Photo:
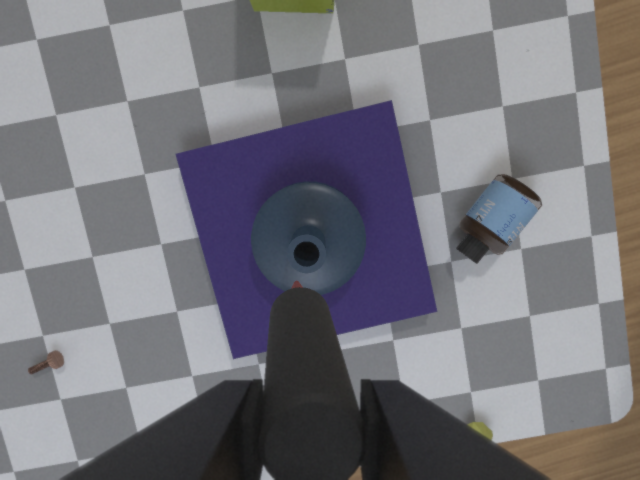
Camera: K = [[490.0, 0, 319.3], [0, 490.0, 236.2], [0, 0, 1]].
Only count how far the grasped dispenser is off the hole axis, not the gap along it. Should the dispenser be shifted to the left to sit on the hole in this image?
No
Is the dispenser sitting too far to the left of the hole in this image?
Yes
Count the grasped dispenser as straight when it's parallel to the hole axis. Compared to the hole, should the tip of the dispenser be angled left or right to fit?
Right.
